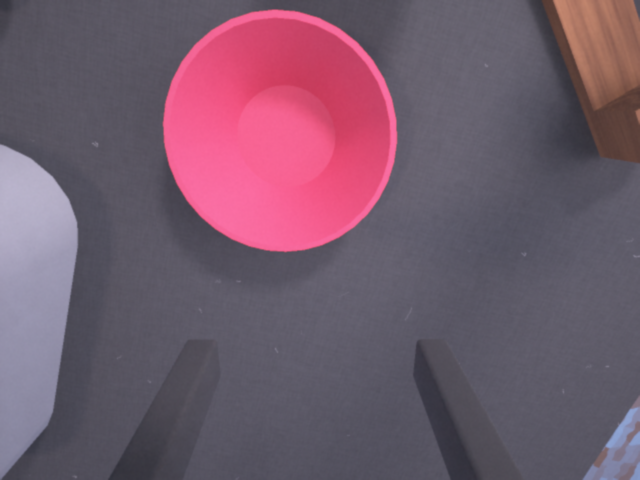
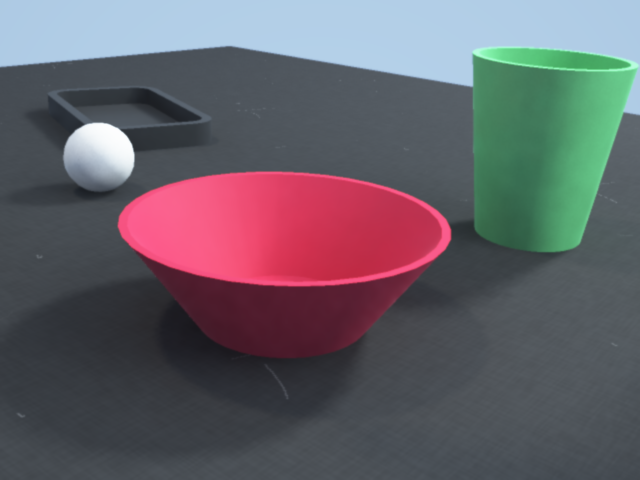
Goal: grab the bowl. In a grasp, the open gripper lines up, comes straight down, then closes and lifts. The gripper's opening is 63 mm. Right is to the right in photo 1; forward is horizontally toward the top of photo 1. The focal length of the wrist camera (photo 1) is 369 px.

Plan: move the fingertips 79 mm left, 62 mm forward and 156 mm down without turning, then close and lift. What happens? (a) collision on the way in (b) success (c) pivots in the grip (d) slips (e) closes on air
c

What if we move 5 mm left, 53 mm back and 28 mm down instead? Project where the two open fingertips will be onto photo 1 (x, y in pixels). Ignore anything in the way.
[235, 418] and [377, 418]
